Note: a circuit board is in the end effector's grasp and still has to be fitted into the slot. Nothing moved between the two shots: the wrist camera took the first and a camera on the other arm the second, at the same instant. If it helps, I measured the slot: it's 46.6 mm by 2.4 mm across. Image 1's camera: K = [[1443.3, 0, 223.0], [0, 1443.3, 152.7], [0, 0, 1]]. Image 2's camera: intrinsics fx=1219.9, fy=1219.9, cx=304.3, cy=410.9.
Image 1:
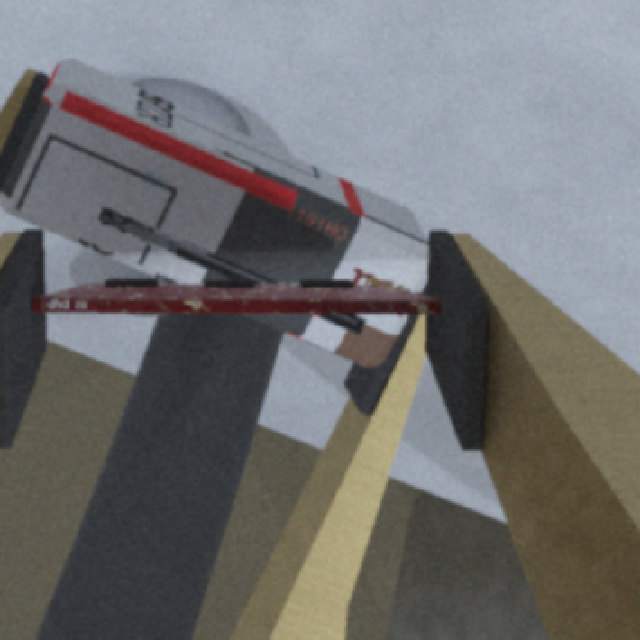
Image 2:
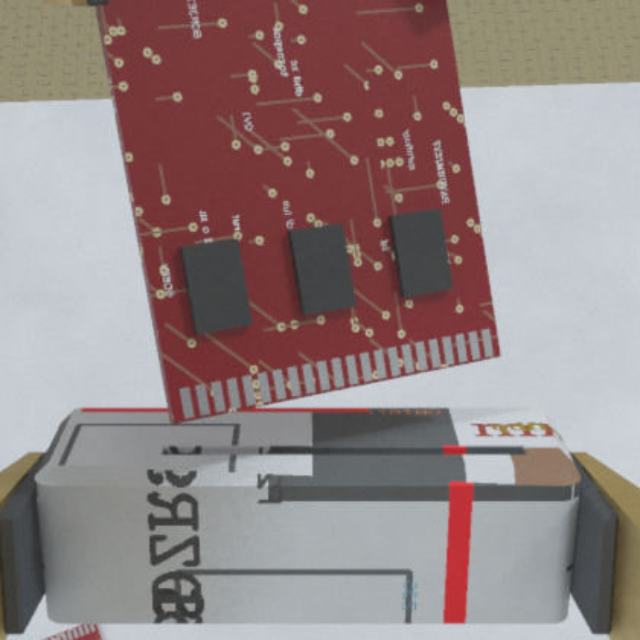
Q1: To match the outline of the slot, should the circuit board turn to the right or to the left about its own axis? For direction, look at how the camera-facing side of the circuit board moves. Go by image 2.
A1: left
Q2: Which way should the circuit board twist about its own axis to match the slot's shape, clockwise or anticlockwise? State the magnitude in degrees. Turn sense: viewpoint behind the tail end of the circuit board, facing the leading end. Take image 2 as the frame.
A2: clockwise, 25°
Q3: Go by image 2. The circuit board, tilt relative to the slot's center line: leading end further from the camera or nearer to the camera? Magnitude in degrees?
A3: nearer, 16°
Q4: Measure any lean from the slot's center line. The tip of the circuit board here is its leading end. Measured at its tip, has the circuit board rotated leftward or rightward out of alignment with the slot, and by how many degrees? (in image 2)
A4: Rightward, 10°
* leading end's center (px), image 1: [235, 289]
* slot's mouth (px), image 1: [233, 271]
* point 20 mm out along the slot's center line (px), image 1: [238, 317]
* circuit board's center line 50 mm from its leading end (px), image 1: [236, 302]
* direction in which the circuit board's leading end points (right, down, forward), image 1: [0.01, 0.06, 1.00]
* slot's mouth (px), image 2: [343, 449]
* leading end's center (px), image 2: [344, 388]
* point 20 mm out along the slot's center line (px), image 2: [345, 300]
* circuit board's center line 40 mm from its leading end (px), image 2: [291, 68]
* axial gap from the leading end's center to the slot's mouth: 8 mm
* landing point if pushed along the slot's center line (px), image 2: [343, 449]
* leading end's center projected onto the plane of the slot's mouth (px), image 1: [233, 270]
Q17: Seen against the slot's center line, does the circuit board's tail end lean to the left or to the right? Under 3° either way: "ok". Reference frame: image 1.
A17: ok
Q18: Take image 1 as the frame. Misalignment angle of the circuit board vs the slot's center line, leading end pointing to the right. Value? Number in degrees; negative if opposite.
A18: 0
